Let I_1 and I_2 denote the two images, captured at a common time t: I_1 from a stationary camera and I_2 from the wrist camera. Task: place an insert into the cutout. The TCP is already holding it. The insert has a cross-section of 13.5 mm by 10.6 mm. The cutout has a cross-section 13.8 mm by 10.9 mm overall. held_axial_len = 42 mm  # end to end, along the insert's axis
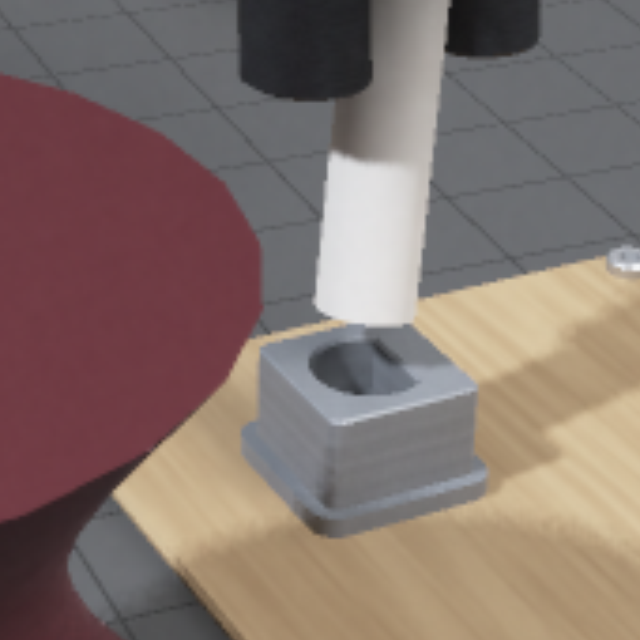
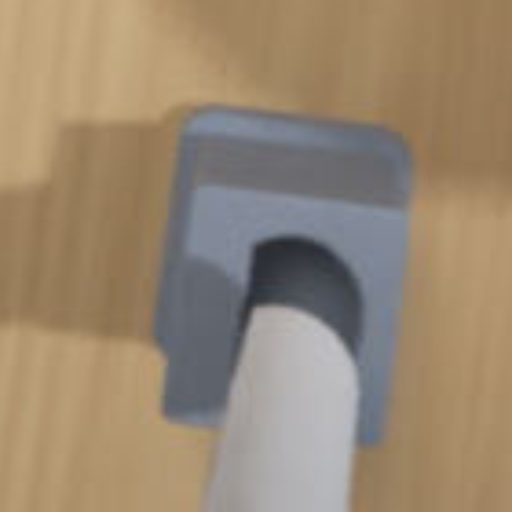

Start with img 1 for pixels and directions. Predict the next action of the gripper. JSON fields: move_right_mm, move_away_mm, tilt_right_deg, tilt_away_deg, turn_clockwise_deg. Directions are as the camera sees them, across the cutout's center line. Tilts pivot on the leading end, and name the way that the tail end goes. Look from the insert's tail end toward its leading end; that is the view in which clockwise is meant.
{"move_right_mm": 0.2, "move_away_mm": -1.6, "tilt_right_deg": -3, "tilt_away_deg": -11, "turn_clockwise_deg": -8}
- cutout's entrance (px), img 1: (368, 365)
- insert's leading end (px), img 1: (368, 307)
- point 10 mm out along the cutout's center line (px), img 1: (371, 294)
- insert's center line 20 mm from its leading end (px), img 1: (385, 151)
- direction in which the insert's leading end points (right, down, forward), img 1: [-0.10, 0.95, 0.28]
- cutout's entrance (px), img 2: (286, 317)
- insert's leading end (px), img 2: (279, 384)
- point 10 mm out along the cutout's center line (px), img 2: (289, 386)
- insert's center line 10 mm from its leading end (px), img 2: (259, 482)
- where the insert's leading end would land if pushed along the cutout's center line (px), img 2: (278, 334)
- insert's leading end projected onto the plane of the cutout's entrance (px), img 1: (366, 358)
